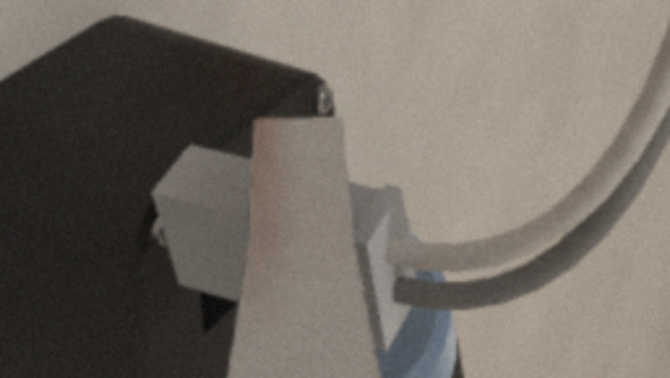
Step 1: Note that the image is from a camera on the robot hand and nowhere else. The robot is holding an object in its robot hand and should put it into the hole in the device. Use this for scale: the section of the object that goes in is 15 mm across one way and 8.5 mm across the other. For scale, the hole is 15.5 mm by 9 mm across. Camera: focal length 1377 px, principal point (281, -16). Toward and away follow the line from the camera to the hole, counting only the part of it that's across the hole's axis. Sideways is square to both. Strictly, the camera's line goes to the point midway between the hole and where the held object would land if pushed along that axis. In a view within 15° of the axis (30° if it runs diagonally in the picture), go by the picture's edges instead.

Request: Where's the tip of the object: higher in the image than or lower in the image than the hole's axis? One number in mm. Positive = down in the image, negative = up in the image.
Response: -4.7
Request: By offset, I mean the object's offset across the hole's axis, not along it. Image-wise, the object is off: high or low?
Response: High
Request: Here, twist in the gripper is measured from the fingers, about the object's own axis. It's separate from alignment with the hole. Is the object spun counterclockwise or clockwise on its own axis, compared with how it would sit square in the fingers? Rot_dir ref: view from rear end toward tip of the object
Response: Counterclockwise
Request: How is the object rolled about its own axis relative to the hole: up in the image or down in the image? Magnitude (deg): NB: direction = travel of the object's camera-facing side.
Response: 11 degrees down
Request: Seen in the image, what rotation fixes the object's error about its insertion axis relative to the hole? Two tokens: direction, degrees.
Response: clockwise 11
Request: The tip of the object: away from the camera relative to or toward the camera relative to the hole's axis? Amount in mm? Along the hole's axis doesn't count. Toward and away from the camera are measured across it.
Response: 20.0 mm toward
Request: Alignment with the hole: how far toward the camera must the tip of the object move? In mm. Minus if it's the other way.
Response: -20.0
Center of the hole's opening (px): (220, 270)
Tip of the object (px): (182, 214)
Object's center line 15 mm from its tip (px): (292, 243)
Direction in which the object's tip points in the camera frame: [-0.87, -0.14, 0.47]
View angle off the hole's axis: 61 degrees
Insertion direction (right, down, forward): [-0.83, -0.23, 0.50]
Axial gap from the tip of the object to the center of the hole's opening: 3.5 mm
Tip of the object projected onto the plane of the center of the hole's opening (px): (159, 205)
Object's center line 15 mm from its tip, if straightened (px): (288, 255)
